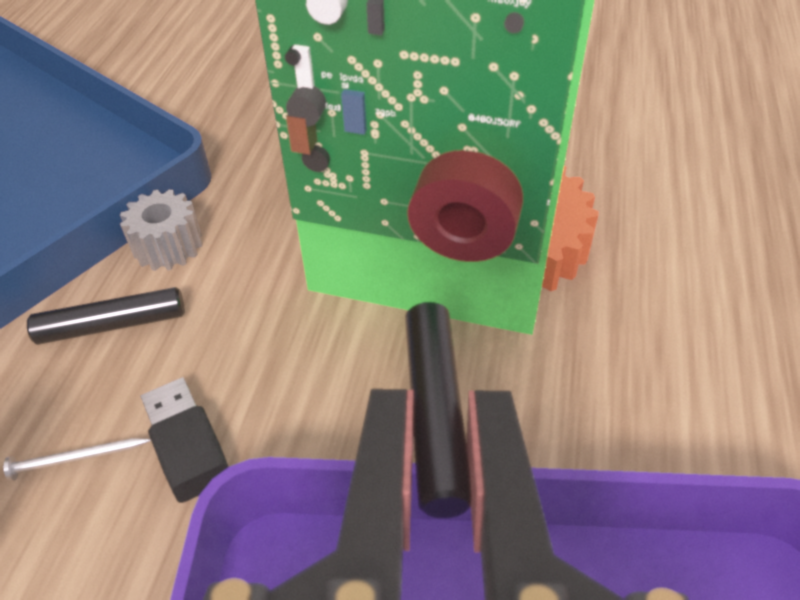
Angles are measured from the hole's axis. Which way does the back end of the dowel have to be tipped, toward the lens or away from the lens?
Away from the lens
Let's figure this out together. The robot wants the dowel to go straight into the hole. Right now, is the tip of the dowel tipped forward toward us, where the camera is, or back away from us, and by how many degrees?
Back away from us, 5 degrees.
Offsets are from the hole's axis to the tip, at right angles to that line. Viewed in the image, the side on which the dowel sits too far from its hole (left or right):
Left
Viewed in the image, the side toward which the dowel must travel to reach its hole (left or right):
Right
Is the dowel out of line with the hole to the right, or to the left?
left
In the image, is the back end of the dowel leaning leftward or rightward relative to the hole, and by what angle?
Rightward, 18°
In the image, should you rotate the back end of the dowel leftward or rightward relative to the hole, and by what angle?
Leftward, 18°
